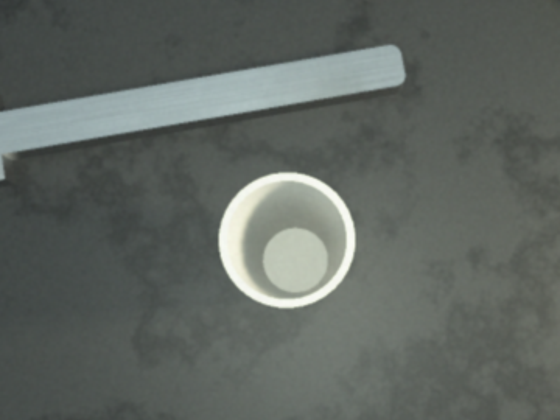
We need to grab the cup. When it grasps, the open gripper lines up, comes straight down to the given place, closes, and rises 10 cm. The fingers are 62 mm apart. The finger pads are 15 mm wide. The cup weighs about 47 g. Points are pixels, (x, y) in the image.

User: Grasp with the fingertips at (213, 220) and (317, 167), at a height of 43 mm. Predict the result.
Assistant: A finger catches its edge, and pushes it aside.
